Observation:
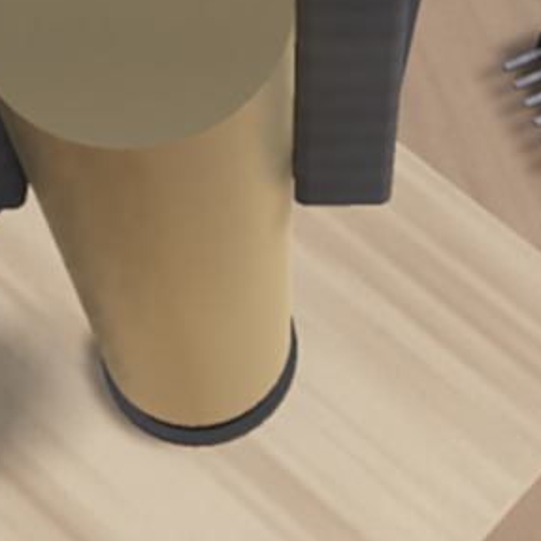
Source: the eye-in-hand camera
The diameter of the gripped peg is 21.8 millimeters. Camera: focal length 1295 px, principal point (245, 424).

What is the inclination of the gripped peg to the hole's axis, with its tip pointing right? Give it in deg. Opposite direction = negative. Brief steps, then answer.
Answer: Tip at (196, 335)
50 mm back along its center line: (154, 121)
If it were straight, that would be at (127, 128)
The difference has a component of 28.3 px right
At about 12.73 px/mm, that's 28.3 / 12.73 = 2.2 mm
Its tail end leans asin(2.2 / 50) = 3° that way, so its tip points left
Answer: -3

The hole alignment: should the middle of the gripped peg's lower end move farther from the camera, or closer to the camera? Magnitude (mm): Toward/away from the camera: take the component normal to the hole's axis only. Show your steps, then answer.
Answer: Tip at (196, 335), hole at (198, 348)
Gap along the axis ≈ 18.6 mm
Pushed straight in, it lands at (211, 381)
Its miss has a component of 35.5 px closer to the camera
Scale that way ≈ 7.3 px/mm
Offset = 35.5 / 7.3 = 4.9 mm
Answer: Farther, 4.9 mm

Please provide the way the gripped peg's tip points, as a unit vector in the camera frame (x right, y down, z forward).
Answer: [0.03, 0.27, 0.96]

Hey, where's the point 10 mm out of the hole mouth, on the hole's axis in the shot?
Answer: (190, 322)

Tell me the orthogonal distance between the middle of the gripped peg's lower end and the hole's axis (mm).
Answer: 4.9 mm
